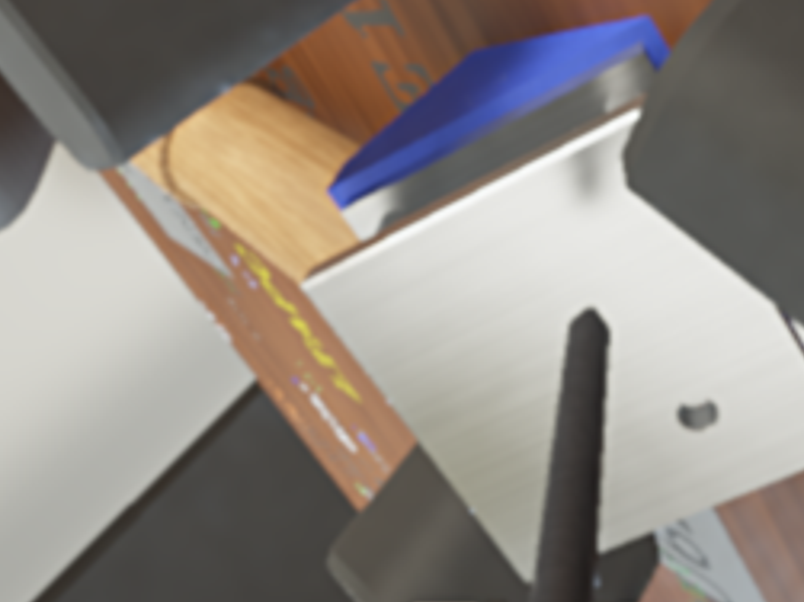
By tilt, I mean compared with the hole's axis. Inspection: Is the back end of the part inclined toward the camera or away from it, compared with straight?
The back end is inclined 2° away from the camera.
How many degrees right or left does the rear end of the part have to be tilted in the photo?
5° right.
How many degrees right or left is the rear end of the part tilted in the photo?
5° left.
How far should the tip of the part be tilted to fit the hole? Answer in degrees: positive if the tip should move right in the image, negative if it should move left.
-5°
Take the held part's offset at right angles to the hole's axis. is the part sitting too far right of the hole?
no
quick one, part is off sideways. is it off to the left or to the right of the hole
to the left
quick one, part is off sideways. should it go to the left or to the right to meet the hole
to the right
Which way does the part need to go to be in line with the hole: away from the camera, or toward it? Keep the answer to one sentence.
It needs to go away from the camera.
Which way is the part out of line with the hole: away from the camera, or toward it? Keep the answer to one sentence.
It is out of line toward the camera.
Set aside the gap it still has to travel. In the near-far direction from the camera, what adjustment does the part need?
Move it farther from the camera.
